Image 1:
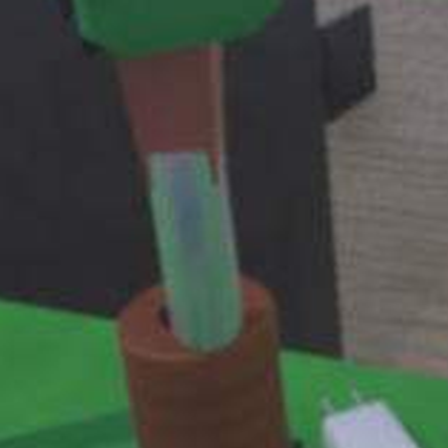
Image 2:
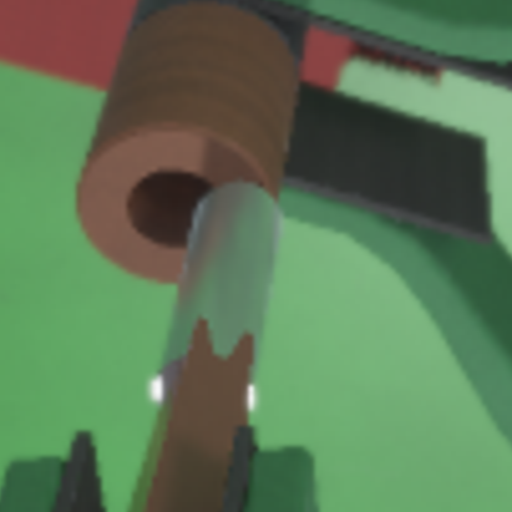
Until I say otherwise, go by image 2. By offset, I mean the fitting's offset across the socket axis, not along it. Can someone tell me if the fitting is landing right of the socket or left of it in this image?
It's landing right of it.
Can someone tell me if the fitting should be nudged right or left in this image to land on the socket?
It should be nudged left.
